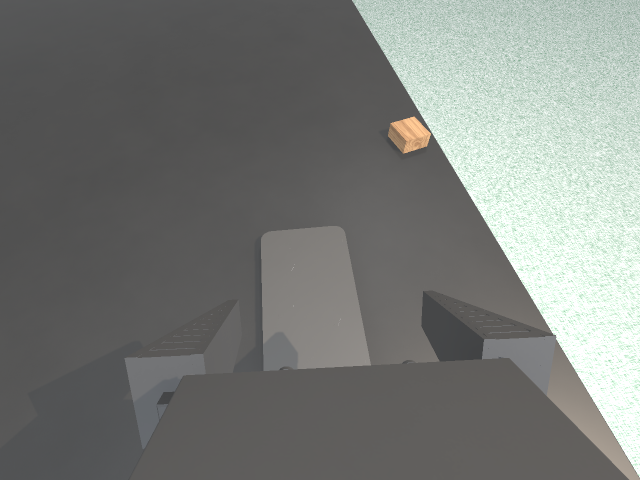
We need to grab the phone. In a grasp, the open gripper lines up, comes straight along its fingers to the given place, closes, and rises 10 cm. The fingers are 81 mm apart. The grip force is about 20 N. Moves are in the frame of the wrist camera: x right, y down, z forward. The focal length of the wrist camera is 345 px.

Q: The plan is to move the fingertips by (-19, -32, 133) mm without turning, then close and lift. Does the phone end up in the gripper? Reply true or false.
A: true

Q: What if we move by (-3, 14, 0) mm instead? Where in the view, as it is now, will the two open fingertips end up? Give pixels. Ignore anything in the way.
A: (233, 348) and (415, 339)

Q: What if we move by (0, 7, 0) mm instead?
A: (240, 334) and (422, 325)

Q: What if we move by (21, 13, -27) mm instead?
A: (281, 370) and (501, 358)
